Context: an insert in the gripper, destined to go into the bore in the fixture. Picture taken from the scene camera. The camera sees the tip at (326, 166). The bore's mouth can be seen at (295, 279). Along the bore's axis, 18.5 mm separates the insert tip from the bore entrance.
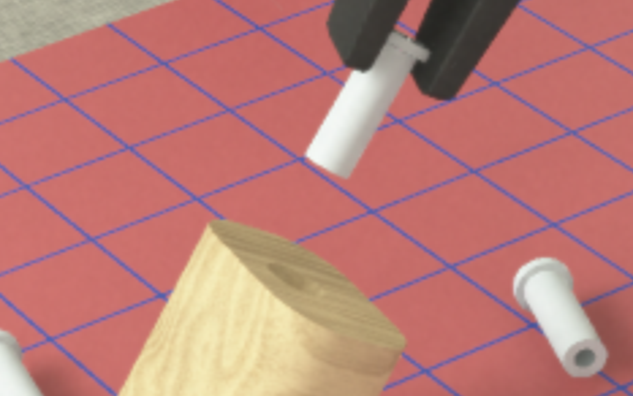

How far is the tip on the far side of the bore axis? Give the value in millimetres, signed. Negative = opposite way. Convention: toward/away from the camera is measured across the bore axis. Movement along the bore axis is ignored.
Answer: 6
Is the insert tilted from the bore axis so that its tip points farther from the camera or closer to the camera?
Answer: closer
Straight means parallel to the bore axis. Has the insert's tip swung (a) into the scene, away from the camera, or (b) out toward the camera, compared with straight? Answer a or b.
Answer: b
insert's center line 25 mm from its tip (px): (400, 39)
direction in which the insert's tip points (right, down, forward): [-0.49, 0.87, 0.09]
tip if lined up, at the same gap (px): (345, 185)
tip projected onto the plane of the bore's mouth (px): (277, 259)
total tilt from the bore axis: 7°
